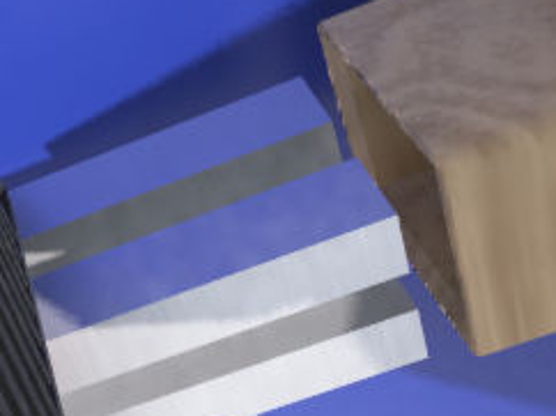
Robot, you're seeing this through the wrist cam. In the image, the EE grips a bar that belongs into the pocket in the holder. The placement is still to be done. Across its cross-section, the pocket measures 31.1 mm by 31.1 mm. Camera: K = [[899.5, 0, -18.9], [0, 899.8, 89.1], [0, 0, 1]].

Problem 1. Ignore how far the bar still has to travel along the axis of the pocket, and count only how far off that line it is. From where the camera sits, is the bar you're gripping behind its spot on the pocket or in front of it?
In front
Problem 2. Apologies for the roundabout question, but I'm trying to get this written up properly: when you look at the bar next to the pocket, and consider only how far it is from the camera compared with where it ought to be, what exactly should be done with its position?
Move it farther from the camera
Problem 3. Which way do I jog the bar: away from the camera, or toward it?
away
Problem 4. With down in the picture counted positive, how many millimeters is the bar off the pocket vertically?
2.5 mm
